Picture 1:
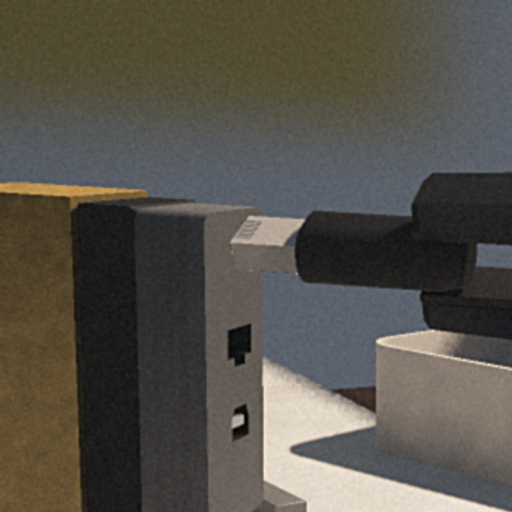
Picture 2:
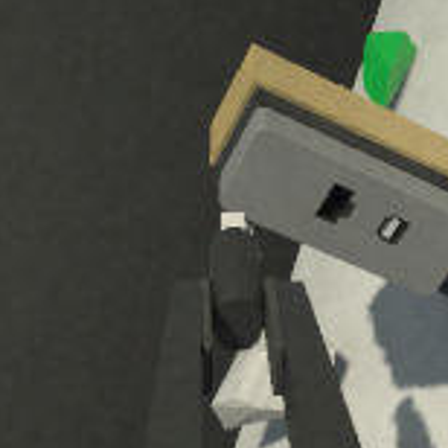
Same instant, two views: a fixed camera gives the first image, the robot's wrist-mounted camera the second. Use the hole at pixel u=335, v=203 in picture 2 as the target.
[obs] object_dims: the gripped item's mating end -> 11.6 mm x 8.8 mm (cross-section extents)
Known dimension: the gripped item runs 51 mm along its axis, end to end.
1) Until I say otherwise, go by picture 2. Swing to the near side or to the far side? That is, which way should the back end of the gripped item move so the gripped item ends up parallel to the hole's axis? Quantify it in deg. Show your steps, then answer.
Leading end at [232, 230]
50 mm back along its center line: [238, 324]
If it were straight, that would be at [232, 334]
The difference has a component of 9.1 px to the near side
At about 3.41 px/mm, that's 9.1 / 3.41 = 2.7 mm
Its back end leans asin(2.7 / 50) = 3° that way, so its leading end points to the far side
So: far side, 3°

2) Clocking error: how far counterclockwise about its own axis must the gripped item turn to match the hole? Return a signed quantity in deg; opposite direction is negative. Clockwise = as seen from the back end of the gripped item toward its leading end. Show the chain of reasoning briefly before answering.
Across its leading end, its midline runs from [216, 230] to [247, 230]
Matched to the hole, that would run from [218, 224] to [245, 236]
So it's rolled about 25° counterclockwise
So: -25

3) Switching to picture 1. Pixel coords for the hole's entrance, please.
[239, 341]

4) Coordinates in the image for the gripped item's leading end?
[241, 242]

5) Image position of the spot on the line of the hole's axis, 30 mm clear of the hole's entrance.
[361, 351]

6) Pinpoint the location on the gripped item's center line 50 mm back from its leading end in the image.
[467, 256]

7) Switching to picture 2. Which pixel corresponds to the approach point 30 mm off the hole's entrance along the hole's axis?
[346, 257]

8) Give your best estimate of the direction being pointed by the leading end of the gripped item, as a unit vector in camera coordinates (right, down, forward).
[0.00, -0.50, 0.86]

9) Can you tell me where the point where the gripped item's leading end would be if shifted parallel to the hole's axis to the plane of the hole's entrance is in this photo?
[232, 215]

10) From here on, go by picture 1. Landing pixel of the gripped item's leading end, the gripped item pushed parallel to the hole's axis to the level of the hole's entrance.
[202, 239]
